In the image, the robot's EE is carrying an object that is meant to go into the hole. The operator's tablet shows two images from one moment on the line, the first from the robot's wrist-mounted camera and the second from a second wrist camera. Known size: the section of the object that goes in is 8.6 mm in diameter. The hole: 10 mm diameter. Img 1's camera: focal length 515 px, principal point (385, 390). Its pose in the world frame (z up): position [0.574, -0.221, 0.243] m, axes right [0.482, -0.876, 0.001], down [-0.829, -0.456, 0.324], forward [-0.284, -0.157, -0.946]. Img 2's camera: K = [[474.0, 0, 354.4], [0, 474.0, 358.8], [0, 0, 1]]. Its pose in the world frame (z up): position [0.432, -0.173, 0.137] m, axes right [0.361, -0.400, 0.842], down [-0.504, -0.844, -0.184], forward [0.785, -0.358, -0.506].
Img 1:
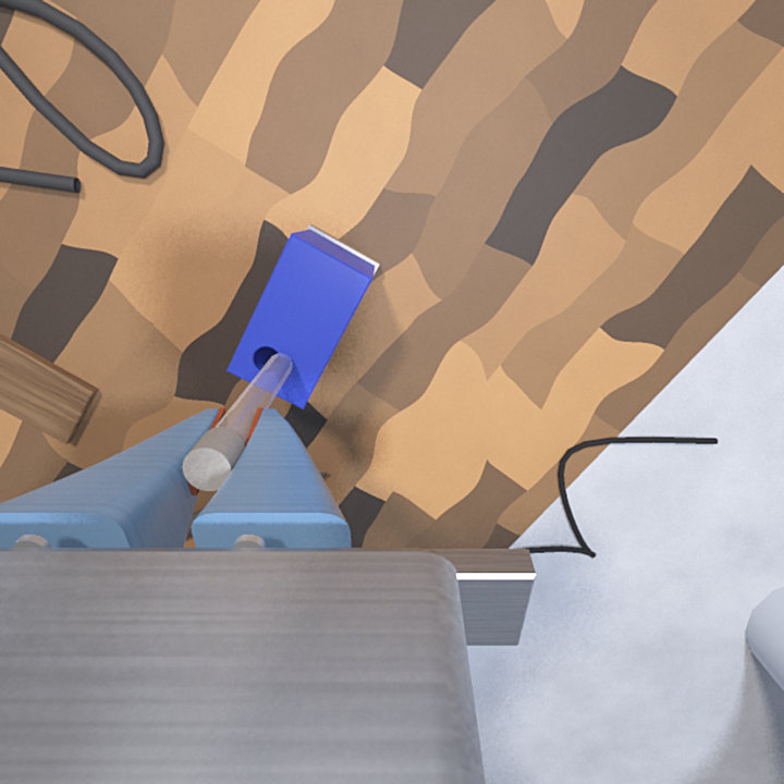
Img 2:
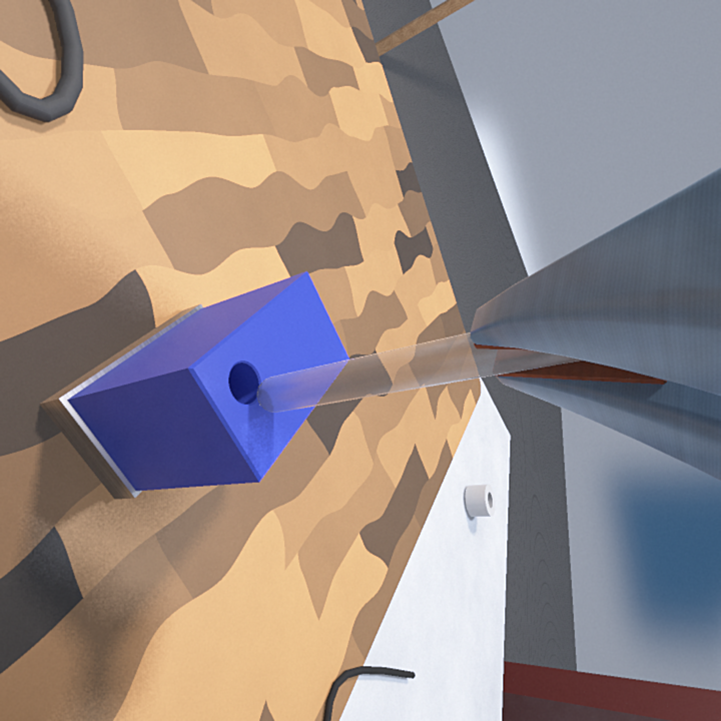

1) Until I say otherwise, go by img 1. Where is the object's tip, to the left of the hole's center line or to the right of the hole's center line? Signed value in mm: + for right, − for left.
5.9

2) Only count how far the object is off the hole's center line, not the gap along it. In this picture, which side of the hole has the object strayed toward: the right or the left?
It has strayed toward the right.

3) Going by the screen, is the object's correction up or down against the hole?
The correction is up on the screen.

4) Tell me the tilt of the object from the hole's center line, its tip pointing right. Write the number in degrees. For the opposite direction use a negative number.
0

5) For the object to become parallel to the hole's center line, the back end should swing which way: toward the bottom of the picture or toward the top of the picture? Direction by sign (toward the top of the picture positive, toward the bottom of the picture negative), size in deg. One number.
0

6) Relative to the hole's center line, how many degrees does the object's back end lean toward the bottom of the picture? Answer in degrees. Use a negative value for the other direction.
0
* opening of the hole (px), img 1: (266, 360)
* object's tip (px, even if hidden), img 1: (282, 362)
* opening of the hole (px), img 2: (245, 383)
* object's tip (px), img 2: (262, 397)
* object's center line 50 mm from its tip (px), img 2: (457, 358)
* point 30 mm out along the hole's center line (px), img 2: (352, 359)
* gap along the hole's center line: 0.2 mm
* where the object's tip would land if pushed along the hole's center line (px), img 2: (261, 397)
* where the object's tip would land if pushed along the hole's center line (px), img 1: (282, 362)

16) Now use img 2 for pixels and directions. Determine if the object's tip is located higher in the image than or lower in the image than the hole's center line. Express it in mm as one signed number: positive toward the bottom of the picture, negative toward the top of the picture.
4.0

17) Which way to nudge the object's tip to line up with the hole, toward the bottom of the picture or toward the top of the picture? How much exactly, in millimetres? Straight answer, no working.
up, 4.0 mm
